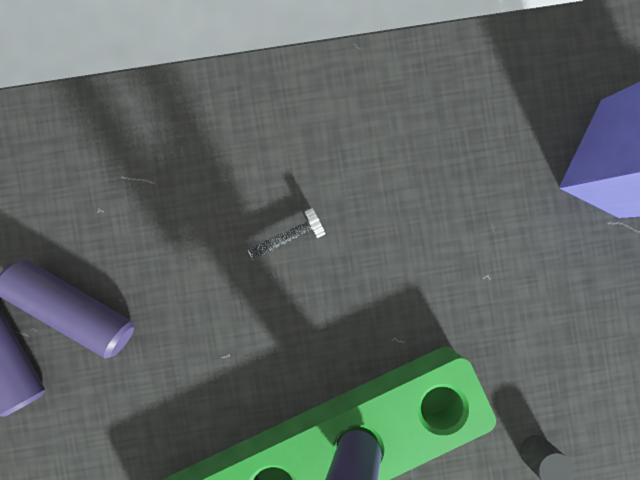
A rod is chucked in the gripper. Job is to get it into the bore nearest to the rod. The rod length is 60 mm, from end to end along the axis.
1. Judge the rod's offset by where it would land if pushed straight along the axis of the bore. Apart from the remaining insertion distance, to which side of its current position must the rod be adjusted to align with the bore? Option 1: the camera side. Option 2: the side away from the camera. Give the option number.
2
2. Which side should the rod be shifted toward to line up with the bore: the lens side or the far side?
the far side
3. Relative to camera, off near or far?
Near
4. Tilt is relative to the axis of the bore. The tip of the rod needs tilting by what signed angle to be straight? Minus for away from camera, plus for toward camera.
+3.5°
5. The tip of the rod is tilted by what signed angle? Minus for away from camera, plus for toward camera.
-3.5°
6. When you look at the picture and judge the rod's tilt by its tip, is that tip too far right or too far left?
The tip is too far right.
